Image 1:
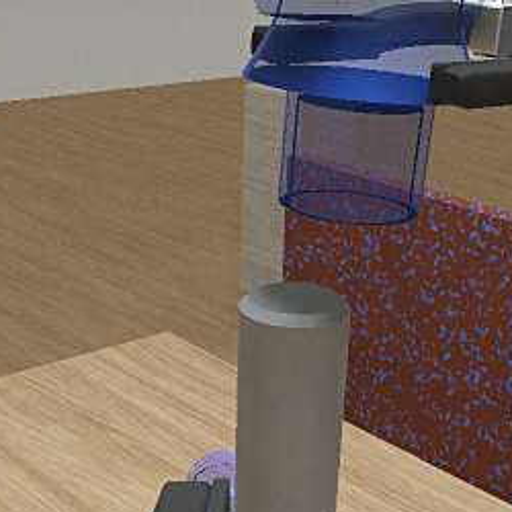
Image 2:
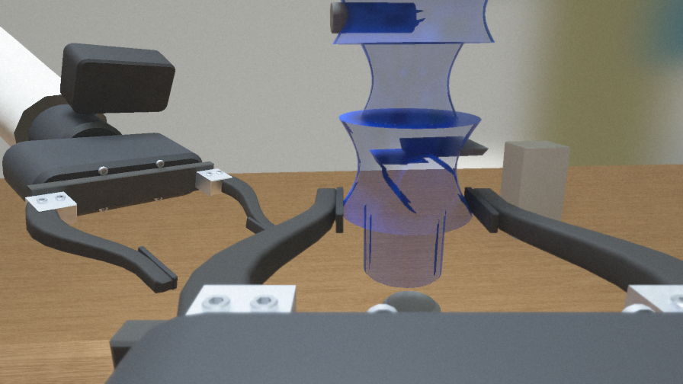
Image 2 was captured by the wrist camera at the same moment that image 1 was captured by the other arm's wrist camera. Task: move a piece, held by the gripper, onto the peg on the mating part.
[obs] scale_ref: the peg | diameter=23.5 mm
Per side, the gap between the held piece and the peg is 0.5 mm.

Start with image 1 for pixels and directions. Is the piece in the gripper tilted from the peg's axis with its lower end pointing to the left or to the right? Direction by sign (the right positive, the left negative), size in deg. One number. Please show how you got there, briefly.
Lower end at (349, 206)
30 mm back along its center line: (366, 46)
If it were straight, that would be at (360, 46)
The difference has a component of 6.6 px to the right
At about 5.35 px/mm, that's 6.6 / 5.35 = 1.2 mm
Its top leans asin(1.2 / 30) = 2° that way, so its lower end points to the left
Final answer: -2

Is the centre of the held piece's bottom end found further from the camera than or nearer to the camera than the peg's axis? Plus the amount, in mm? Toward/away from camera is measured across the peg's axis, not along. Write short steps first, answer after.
Image 1: lower end at (349, 206), peg at (295, 297)
Image 2: lower end at (402, 268), peg at (411, 302)
Let g be the gap along the axis, d the offset away from image 1's camera, and s the offset to the right in image 1
s ≈ 9.8 mm
In image 1 it looks 18.4 mm out along the axis: 0.94 g + 0.34 d - 0.01 s = 18.4
In image 2 it looks -3.7 mm across the axis (right is positive): 0.86 d - 0.52 s = -3.7
Solving: g = 19.1 mm, d = 1.6 mm
Final answer: 1.6 mm further

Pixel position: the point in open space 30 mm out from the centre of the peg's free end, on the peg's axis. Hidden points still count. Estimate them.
(302, 150)

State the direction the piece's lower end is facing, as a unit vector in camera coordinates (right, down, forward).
[-0.08, 0.88, 0.46]

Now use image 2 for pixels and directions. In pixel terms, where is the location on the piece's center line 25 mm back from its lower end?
(404, 204)

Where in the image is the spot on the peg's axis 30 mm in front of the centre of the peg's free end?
(413, 232)

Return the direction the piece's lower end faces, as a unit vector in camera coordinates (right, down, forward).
[0.01, 0.95, 0.31]

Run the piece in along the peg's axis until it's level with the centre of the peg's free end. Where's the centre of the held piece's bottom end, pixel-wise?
(400, 313)

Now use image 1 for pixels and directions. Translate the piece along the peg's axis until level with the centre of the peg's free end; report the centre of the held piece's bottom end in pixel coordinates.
(342, 297)

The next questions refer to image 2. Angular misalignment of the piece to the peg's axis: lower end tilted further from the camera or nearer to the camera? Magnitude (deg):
3 degrees further

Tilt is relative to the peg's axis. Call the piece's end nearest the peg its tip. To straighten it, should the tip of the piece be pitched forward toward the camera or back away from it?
The tip should be pitched forward toward the camera.
